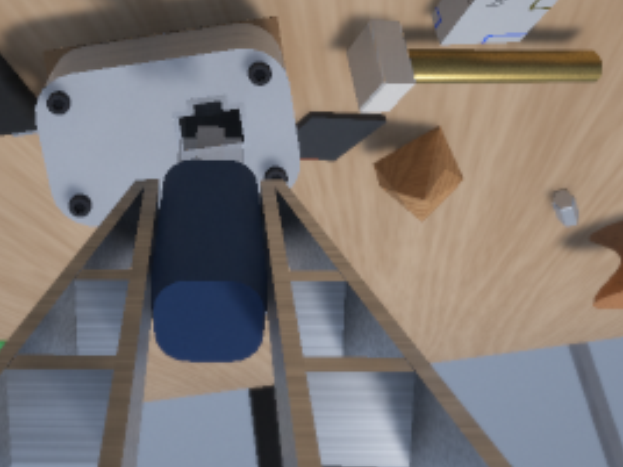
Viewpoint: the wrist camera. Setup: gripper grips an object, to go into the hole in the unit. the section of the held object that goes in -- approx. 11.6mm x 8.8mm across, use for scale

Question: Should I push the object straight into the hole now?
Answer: Not yet. Turn the object 9° anticlockwise, as seen from its back end. Then guide it straight in.
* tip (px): [210, 153]
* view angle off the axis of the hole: 25°
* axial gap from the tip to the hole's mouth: 9.8 mm
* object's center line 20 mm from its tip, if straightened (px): [210, 210]
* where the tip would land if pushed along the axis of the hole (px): [210, 131]
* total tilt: 0°
